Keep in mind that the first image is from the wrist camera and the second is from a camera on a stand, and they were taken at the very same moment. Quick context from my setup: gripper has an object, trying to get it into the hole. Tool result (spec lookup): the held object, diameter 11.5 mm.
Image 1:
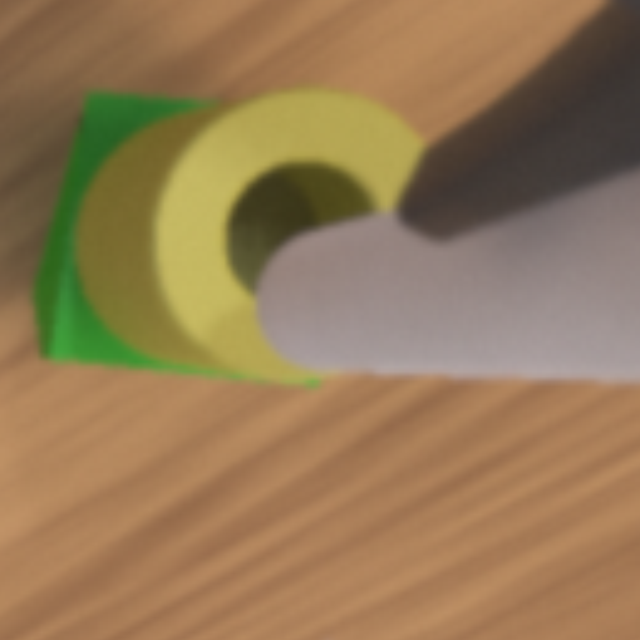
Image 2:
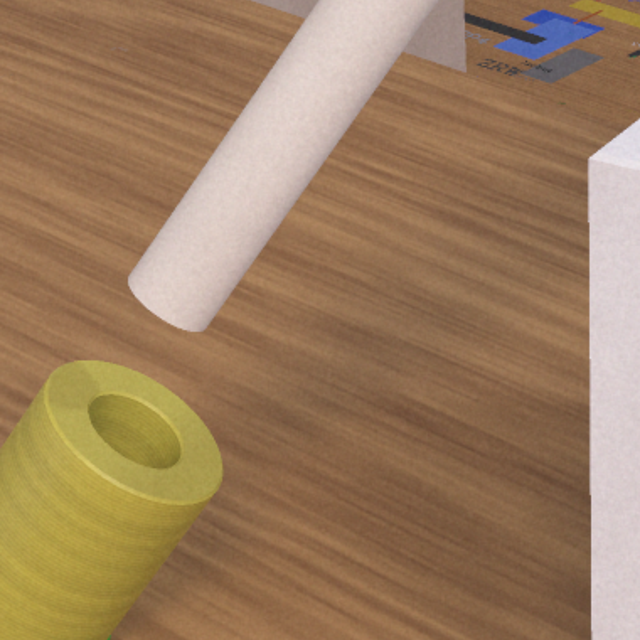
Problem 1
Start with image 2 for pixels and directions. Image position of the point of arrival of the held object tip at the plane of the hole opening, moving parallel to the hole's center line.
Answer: (100, 399)
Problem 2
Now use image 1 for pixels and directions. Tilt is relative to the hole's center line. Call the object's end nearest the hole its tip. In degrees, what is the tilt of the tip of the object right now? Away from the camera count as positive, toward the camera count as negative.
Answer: +7°
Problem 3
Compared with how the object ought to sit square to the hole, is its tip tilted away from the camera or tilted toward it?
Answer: Away from the camera
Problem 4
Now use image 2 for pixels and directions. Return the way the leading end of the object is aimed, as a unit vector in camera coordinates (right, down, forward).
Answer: [-0.58, 0.75, 0.31]
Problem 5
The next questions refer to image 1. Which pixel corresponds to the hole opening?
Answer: (301, 235)
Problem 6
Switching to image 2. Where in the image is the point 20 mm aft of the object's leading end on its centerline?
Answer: (254, 177)
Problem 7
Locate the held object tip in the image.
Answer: (167, 301)
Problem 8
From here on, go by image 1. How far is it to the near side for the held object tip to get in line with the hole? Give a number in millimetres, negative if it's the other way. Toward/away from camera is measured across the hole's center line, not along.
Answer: -2.6
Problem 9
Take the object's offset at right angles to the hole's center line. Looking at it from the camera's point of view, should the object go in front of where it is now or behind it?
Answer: behind
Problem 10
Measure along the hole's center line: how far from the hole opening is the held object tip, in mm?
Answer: 17.3 mm
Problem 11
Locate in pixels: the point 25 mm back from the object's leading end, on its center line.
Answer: (397, 292)
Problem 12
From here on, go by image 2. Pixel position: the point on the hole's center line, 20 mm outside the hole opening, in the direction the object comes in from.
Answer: (215, 317)
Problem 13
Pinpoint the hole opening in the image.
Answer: (136, 429)
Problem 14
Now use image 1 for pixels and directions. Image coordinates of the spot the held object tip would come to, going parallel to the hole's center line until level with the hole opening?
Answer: (267, 297)
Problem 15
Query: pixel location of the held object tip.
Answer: (330, 300)
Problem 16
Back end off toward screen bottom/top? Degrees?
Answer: Toward screen top, 2°
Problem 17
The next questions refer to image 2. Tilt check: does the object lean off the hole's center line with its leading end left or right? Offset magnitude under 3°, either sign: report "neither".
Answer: neither
